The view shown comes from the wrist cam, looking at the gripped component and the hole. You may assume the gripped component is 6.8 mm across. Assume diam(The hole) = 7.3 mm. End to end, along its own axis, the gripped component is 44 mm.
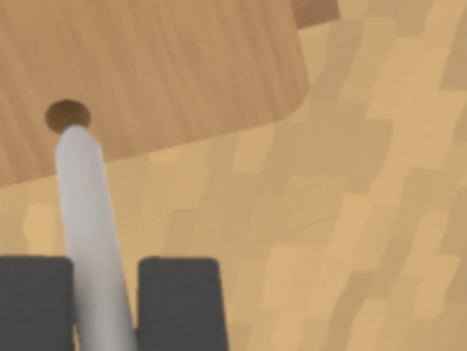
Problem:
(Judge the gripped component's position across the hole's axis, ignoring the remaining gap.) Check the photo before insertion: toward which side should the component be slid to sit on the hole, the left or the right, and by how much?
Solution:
The left, 1 mm

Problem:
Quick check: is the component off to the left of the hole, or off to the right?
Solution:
It's off to the right.

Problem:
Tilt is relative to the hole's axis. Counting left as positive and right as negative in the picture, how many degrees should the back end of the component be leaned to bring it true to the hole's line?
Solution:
6°

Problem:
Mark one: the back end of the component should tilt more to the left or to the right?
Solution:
left

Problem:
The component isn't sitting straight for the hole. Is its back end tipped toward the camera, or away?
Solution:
Toward

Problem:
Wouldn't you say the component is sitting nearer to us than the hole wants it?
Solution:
Yes

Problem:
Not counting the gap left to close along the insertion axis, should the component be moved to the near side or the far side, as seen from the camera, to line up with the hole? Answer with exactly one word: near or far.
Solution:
far
